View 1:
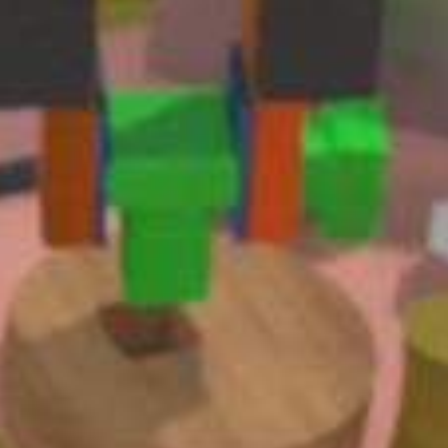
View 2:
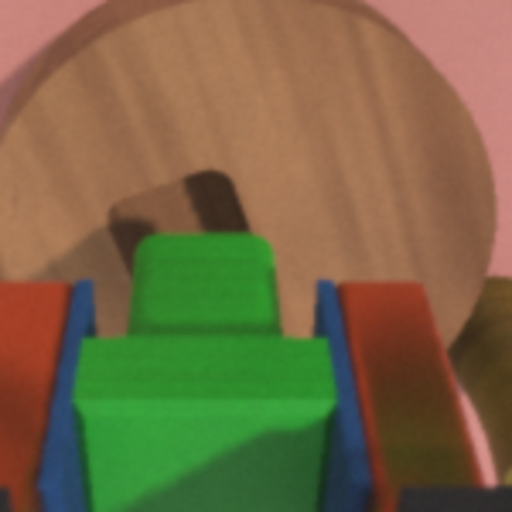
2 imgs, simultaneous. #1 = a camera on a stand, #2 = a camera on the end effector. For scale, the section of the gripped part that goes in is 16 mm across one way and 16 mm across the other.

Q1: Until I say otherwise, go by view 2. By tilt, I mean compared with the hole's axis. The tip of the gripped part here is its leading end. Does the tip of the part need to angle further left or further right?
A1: Further left
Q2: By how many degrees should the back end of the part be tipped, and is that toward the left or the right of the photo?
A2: 5°, toward the right.
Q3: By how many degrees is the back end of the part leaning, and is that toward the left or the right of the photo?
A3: 5°, toward the left.
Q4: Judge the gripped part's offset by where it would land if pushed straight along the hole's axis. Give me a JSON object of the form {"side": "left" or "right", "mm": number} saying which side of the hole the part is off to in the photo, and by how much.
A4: {"side": "right", "mm": 1.4}
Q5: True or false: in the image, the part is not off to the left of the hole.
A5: True
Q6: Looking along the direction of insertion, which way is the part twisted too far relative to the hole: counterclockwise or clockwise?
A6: clockwise
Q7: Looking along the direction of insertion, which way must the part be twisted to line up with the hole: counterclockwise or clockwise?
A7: counterclockwise
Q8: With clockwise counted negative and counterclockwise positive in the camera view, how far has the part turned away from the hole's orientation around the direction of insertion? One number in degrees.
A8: -19°
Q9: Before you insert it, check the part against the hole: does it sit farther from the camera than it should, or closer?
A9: Farther
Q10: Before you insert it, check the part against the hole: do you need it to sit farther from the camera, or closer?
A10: Closer
